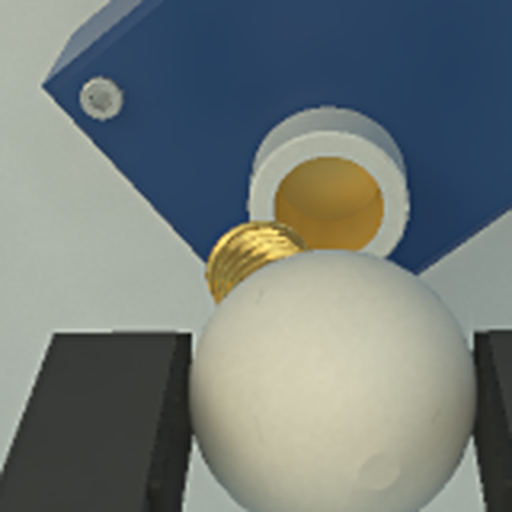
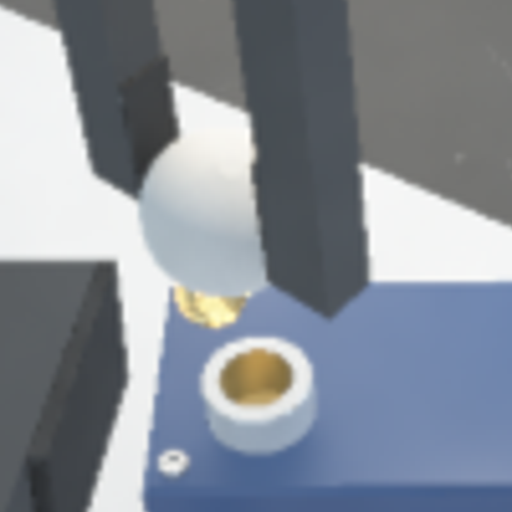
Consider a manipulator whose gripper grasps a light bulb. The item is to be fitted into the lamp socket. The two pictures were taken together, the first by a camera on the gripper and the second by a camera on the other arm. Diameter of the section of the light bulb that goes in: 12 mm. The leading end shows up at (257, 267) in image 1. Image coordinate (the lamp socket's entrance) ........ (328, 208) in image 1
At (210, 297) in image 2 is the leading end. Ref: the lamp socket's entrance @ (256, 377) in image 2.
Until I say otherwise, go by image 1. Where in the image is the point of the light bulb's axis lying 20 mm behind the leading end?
(309, 354)
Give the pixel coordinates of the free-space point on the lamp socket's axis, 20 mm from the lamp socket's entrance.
(328, 280)
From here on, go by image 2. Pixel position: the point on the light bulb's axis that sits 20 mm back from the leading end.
(220, 237)
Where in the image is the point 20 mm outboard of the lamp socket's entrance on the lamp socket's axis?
(243, 300)
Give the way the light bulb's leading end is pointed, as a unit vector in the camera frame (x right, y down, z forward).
[-0.18, 0.52, 0.83]
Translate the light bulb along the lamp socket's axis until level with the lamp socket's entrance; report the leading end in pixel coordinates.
(222, 358)
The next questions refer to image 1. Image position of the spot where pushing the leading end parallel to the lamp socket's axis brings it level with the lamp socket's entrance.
(262, 211)
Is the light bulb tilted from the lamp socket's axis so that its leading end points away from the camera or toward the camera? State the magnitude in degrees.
1° toward
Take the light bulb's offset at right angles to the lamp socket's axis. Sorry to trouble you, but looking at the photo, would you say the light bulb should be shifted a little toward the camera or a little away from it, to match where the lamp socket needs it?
toward
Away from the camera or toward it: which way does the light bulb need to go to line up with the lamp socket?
toward
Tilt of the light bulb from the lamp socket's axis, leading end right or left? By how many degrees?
17° left
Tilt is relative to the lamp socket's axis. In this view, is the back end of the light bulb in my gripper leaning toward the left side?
No
